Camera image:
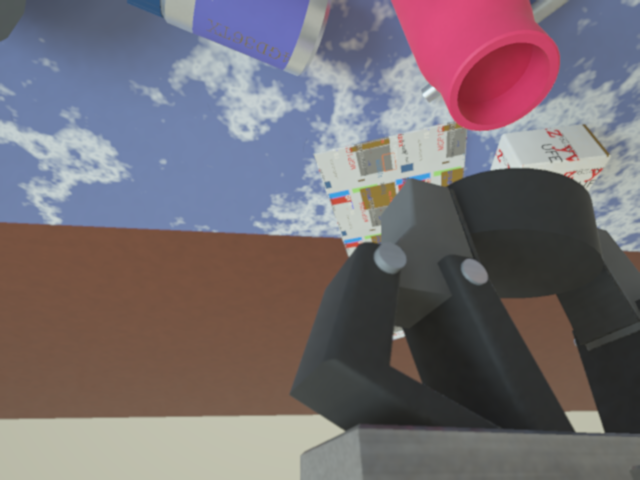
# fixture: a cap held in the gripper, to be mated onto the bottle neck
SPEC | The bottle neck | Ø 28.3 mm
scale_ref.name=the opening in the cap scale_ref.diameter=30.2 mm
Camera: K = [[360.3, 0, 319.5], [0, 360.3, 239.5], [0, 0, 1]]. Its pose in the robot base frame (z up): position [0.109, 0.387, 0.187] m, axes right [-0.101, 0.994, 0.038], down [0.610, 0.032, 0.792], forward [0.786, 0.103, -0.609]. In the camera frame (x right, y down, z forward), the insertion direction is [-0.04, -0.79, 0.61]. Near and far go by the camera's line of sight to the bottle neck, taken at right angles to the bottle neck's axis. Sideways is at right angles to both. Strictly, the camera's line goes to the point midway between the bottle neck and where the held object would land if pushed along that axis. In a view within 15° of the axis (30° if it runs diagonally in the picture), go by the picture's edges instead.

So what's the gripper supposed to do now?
Swing the cap's rear end 16° to the right, pivoting on its leading end. Move the cap 13 mm to the right and 7 mm nearer to the camera. Then guide it straight on.

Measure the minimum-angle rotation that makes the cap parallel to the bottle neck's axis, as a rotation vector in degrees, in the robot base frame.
[-12, -11, 0]

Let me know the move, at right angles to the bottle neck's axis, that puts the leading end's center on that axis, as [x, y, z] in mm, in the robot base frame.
[-14.6, 4.2, 0.0]

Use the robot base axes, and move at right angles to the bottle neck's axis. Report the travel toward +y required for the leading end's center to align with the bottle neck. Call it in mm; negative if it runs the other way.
4

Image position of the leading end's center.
[502, 214]

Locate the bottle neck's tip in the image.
[502, 87]

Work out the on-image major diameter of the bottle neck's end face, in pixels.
122

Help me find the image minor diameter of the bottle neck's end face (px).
79

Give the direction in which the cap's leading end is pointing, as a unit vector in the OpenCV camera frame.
[0.19, -0.87, 0.46]

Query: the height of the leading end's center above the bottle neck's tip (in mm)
32

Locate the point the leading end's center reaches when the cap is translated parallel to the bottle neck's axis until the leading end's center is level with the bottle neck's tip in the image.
[464, 132]
